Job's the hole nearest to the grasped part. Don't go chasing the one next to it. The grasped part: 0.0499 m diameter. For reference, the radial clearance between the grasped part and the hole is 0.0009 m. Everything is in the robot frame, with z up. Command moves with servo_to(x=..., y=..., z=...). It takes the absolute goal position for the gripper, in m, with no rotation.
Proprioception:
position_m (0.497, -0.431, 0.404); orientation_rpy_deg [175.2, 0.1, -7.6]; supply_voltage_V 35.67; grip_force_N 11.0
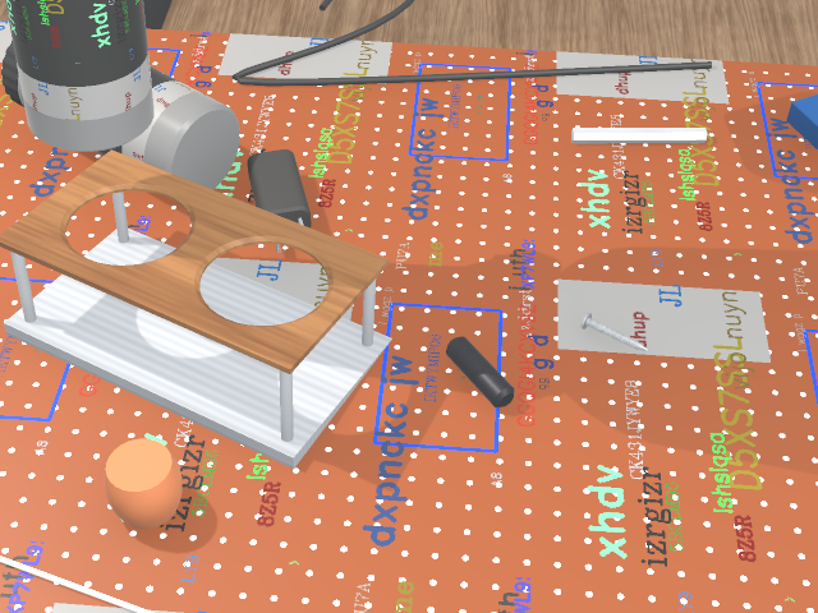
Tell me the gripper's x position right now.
0.497 m
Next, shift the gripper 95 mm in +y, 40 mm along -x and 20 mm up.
servo_to(x=0.457, y=-0.336, z=0.424)
